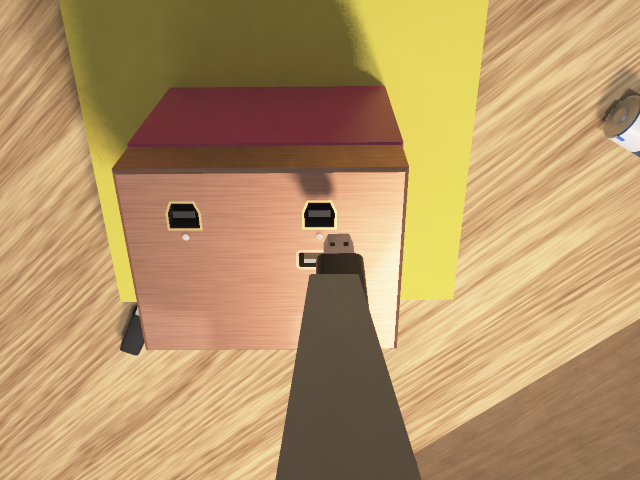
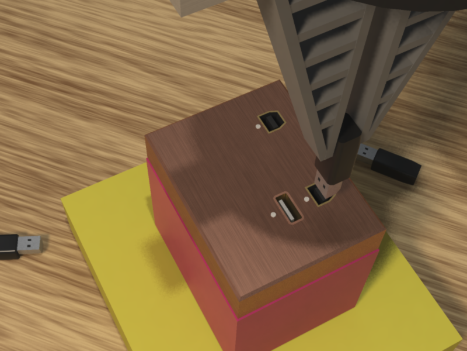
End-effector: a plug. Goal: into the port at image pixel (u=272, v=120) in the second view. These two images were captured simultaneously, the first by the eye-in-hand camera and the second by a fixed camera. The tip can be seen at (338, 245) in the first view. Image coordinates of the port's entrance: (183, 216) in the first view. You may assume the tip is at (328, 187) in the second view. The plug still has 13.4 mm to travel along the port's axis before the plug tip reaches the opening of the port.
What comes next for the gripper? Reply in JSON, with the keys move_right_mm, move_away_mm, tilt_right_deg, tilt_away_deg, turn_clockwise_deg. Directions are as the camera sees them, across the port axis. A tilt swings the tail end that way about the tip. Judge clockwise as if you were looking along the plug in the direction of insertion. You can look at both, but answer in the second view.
{"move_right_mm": -26.0, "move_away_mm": 35.5, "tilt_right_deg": 0, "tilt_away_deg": 0, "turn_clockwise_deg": 0}
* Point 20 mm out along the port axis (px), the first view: (168, 251)
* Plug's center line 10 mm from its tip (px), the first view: (339, 264)
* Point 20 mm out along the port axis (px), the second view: (275, 90)
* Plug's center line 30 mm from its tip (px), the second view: (339, 141)
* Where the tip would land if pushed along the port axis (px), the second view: (323, 204)
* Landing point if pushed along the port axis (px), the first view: (337, 221)

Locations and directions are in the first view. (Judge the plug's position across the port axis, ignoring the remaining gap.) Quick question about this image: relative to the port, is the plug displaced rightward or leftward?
It's displaced rightward.
